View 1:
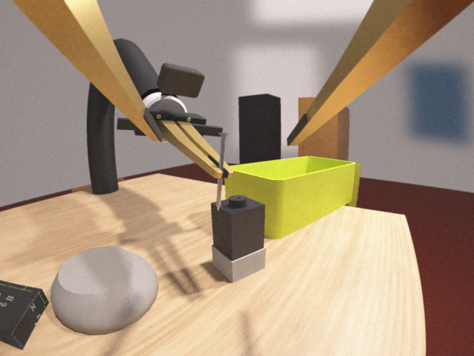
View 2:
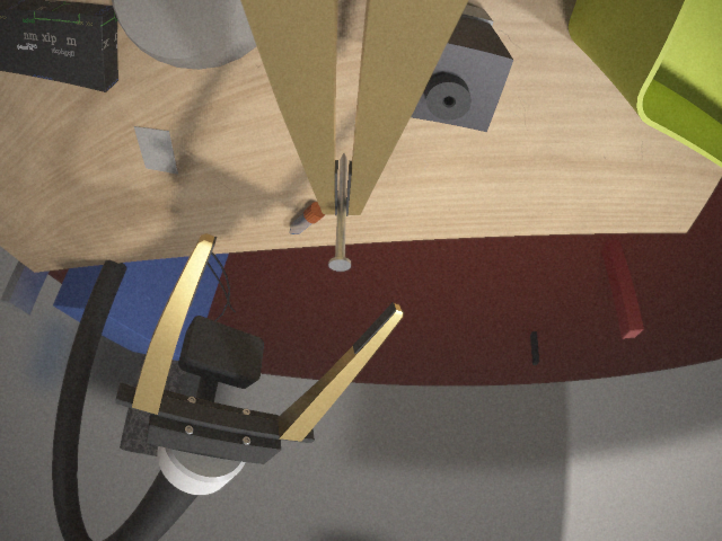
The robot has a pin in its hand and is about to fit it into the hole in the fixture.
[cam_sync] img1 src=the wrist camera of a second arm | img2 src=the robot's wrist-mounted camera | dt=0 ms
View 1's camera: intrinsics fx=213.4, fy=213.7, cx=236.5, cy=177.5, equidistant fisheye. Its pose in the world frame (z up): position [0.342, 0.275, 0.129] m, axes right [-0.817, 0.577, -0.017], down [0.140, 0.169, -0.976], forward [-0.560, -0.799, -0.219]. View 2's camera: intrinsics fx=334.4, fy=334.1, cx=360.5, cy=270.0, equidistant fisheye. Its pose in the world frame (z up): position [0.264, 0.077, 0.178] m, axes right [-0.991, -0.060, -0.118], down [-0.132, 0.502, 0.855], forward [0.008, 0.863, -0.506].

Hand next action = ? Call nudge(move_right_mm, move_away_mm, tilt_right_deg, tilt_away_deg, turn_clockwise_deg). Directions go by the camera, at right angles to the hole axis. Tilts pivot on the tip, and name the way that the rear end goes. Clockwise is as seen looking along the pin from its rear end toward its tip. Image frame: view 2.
nudge(36.1, -24.4, -7, 0, 0)
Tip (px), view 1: (218, 210)
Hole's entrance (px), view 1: (237, 197)
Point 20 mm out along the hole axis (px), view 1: (237, 174)
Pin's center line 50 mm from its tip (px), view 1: (223, 133)
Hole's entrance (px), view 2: (448, 101)
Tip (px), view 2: (344, 152)
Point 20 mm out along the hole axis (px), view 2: (453, 134)
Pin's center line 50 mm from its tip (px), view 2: (339, 264)
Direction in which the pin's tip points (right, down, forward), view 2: [-0.01, -0.86, 0.50]
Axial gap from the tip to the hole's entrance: 4.6 mm
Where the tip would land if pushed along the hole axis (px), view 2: (345, 145)
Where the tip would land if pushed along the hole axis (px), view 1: (218, 217)
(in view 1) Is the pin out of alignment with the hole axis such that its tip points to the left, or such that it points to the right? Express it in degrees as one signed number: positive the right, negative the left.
-6.0
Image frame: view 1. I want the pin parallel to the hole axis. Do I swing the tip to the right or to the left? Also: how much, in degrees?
Right, 6.0°
